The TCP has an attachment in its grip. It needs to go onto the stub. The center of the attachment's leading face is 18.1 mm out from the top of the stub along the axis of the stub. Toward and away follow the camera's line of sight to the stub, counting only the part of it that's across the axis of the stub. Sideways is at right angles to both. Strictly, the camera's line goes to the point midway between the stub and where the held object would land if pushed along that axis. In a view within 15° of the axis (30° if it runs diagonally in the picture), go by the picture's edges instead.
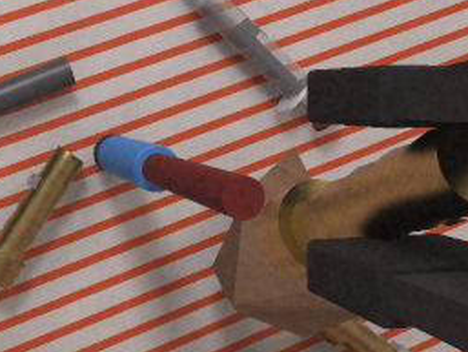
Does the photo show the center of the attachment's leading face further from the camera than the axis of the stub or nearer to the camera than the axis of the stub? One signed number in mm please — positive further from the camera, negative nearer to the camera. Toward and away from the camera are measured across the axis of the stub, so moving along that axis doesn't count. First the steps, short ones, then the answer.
Leading end at x=299, y=235, stub at x=243, y=198
Gap along the axis ≈ 18.1 mm
Pushed straight on, it lands at x=258, y=219
Its miss has a component of 20.7 px further from the camera
Scale that way ≈ 4.68 px/mm
Offset = 20.7 / 4.68 = 4.4 mm
Answer: 4.4
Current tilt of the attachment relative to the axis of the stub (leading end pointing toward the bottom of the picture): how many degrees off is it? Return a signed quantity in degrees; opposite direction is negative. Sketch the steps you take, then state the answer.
Leading end at x=299, y=235
30 mm back along its center line: x=390, y=197
If it were straight, that would be at x=397, y=274
The difference has a component of 70.3 px toward the top of the picture
At about 7.15 px/mm, that's 70.3 / 7.15 = 9.8 mm
Its tail end leans asin(9.8 / 30) = 19° that way, so its leading end points toward the bottom of the picture
Answer: 19
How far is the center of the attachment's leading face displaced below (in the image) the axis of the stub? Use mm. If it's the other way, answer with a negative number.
3.1
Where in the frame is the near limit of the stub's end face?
x=223, y=190
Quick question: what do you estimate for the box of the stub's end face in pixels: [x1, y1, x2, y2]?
[222, 175, 264, 220]
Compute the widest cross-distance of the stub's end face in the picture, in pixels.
45
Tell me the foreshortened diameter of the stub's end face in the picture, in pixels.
42
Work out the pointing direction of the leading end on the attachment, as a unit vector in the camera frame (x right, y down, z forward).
[-0.20, 0.35, 0.92]
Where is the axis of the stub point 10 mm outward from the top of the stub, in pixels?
x=264, y=205
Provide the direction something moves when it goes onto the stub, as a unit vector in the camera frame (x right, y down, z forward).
[-0.21, 0.00, 0.98]
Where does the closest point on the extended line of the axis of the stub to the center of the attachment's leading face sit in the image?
x=283, y=211
